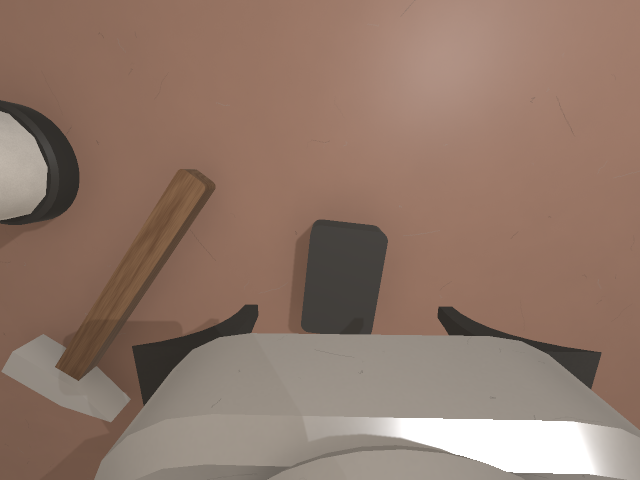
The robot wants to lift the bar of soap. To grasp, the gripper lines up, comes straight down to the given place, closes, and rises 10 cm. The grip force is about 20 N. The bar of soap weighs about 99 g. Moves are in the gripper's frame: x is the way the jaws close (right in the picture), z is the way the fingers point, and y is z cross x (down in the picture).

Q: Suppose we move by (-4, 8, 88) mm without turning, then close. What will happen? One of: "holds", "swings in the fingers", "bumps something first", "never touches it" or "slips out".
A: holds

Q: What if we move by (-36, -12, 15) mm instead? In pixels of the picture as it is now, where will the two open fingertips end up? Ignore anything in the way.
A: (198, 275) and (362, 276)

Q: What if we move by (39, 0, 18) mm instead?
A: (334, 295) and (496, 296)
